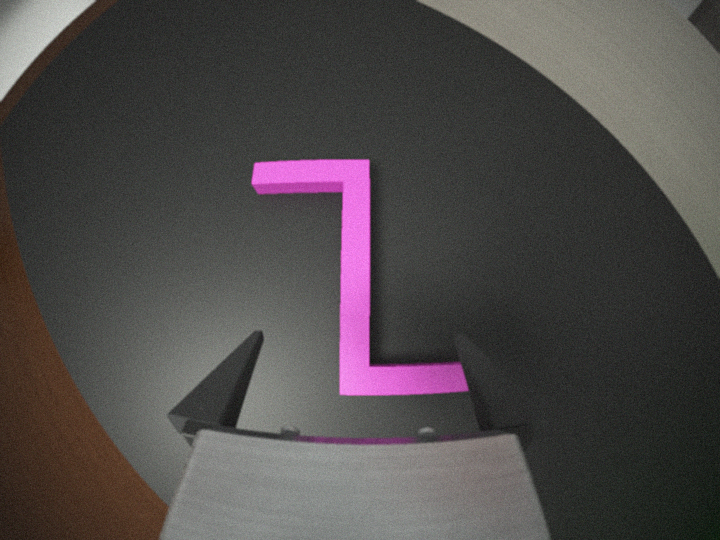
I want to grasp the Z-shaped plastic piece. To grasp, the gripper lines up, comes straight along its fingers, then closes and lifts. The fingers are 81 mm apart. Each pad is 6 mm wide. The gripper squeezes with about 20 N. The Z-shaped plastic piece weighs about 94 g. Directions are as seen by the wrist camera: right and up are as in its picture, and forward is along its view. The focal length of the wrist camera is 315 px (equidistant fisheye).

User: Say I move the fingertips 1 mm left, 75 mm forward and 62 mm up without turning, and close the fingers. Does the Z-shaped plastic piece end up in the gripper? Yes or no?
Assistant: No

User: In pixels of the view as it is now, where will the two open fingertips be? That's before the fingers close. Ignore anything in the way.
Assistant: (295, 217) and (419, 219)

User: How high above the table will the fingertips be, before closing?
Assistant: 34 mm

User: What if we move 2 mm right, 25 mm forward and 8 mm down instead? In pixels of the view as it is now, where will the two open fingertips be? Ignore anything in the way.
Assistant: (281, 341) and (443, 343)

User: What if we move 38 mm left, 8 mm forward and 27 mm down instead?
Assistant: (199, 381) and (365, 393)
